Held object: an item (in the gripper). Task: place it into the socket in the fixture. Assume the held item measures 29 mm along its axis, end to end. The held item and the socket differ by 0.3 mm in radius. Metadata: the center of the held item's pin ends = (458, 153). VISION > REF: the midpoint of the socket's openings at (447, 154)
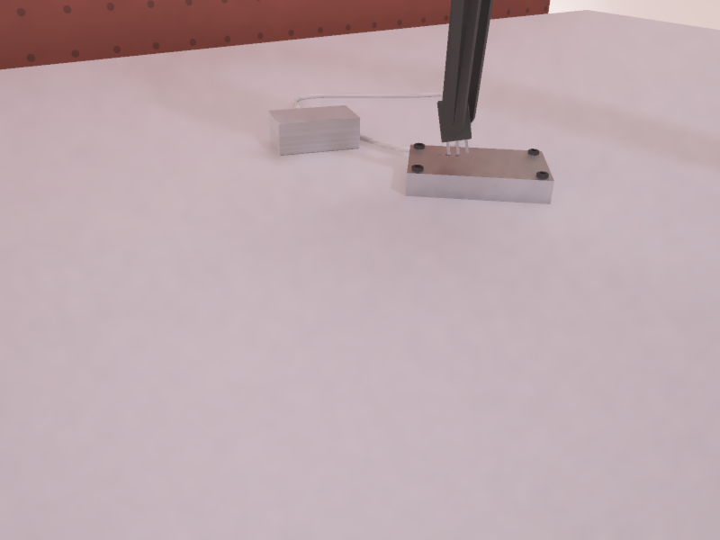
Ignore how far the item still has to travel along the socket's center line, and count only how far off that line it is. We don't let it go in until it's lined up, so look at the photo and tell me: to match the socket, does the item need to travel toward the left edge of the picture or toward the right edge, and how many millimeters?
Toward the left edge, 5.8 mm
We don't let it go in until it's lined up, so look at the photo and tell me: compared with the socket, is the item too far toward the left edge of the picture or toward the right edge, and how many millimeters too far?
Toward the right edge, 5.8 mm
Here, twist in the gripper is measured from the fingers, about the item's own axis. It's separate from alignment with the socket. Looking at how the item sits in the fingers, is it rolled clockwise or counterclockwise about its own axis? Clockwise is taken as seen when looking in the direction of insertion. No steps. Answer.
counterclockwise
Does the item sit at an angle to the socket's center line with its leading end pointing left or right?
right
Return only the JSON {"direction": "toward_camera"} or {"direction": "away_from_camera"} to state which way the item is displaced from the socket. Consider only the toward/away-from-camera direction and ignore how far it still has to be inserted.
{"direction": "toward_camera"}
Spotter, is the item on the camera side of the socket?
Yes
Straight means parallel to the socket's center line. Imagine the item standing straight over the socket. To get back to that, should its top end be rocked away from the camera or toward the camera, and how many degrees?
Toward the camera, 7 degrees.
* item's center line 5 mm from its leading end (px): (457, 144)
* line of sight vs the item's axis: 79°
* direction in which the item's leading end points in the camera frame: [0.16, 0.93, 0.34]
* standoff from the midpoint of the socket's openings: 5.6 mm
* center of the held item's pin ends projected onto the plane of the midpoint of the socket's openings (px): (457, 163)
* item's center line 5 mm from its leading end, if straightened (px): (459, 144)
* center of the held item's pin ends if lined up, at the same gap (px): (448, 145)
